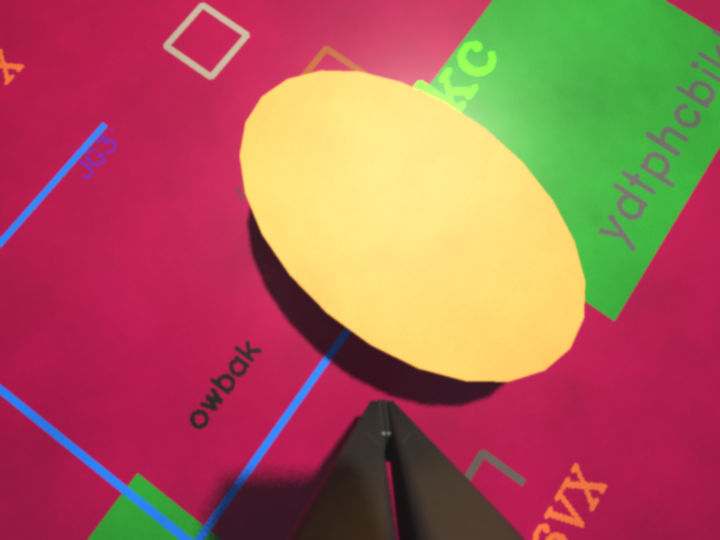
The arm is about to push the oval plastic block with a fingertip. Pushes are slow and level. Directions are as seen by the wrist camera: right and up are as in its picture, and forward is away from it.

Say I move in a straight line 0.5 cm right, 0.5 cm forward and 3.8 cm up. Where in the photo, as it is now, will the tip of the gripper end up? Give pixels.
(392, 305)

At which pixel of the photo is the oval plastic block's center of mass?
(402, 230)

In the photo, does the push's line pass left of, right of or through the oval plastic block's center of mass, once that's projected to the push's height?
Through it

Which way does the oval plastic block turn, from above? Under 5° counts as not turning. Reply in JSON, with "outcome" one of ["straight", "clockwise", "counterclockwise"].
{"outcome": "straight"}

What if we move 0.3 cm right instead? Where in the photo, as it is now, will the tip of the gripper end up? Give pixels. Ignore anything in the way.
(389, 411)

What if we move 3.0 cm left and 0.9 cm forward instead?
(301, 401)

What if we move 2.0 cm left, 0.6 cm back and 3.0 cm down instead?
(323, 505)

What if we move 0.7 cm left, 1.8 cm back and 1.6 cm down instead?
(362, 488)

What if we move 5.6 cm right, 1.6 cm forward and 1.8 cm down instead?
(515, 440)
